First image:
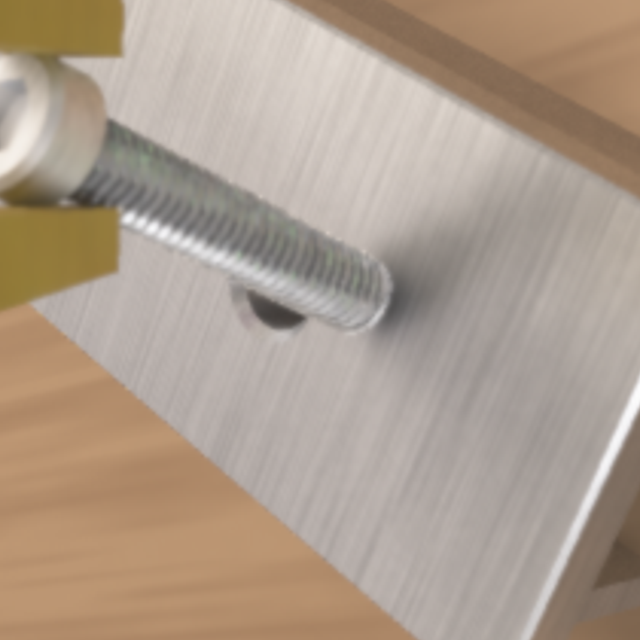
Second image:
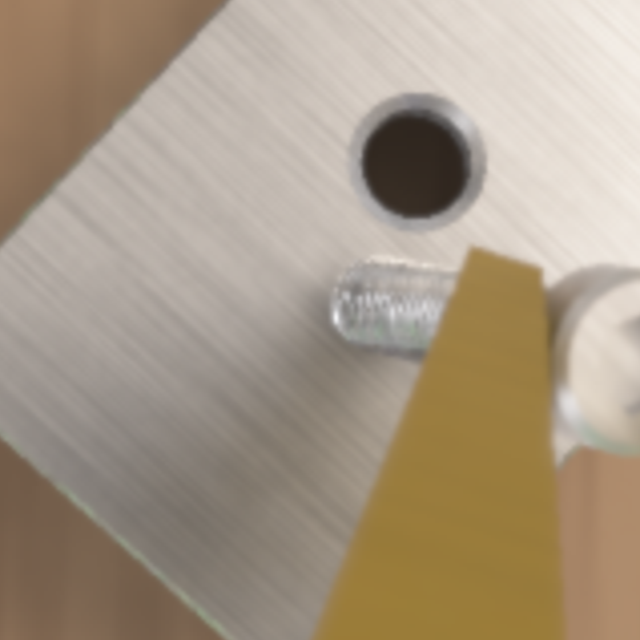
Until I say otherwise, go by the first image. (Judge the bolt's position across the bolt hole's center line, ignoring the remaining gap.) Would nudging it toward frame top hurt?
No
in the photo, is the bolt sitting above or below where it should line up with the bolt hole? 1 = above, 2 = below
2
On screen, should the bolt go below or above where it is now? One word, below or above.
above
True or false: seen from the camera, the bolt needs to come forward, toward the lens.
False
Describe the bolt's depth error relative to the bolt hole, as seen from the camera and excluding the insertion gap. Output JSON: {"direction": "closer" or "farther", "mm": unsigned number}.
{"direction": "closer", "mm": 9.3}
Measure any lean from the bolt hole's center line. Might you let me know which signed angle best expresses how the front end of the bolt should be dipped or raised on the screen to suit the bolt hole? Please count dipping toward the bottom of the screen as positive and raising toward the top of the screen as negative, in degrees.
-20°
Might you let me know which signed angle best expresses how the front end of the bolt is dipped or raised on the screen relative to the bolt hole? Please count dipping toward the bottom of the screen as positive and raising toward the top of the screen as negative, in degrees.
+20°
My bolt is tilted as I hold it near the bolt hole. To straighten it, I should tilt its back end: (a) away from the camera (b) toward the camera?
a
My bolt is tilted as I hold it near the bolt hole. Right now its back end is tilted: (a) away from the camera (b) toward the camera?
b
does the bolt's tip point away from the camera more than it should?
yes
